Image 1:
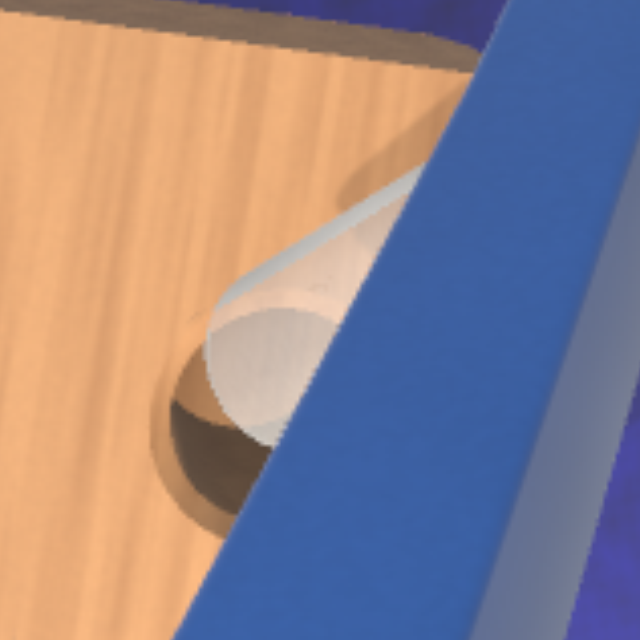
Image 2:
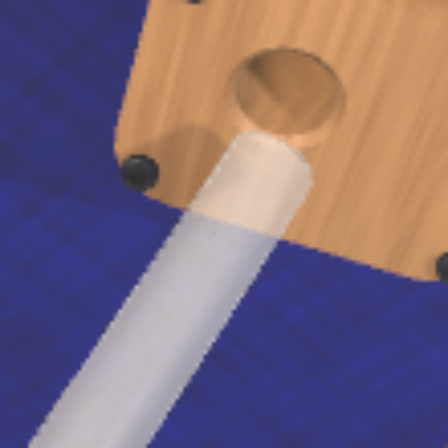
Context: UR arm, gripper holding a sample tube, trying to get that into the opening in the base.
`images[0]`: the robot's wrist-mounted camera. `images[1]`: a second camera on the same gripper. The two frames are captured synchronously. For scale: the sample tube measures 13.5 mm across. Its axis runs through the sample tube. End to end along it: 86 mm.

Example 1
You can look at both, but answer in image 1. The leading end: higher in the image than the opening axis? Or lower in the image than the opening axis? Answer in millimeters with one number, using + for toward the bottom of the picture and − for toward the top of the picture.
-5.6
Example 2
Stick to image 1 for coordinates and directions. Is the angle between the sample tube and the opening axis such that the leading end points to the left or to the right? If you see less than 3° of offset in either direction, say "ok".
Left
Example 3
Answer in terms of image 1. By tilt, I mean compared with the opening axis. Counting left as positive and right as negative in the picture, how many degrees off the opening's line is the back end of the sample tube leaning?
-21°
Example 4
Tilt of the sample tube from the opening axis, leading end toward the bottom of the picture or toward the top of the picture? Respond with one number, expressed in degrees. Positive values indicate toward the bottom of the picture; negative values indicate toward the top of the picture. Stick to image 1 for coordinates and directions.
22
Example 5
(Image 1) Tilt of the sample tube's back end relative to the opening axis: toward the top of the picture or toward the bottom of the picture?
Up
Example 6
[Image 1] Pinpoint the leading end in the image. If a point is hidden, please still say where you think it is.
(287, 359)
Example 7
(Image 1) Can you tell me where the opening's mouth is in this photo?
(279, 418)
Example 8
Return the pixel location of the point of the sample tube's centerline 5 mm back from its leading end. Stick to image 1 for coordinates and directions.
(318, 342)
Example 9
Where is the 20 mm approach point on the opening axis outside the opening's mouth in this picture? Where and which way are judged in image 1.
(301, 474)
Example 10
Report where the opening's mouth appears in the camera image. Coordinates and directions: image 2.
(285, 99)
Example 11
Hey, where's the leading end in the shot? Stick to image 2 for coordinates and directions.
(276, 158)
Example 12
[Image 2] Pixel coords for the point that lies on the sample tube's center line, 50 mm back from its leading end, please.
(100, 427)
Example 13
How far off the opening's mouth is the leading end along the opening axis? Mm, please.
7.7 mm
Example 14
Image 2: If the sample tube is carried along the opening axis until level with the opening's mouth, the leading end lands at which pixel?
(280, 129)
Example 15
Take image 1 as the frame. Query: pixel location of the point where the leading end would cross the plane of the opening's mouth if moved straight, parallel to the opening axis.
(279, 341)
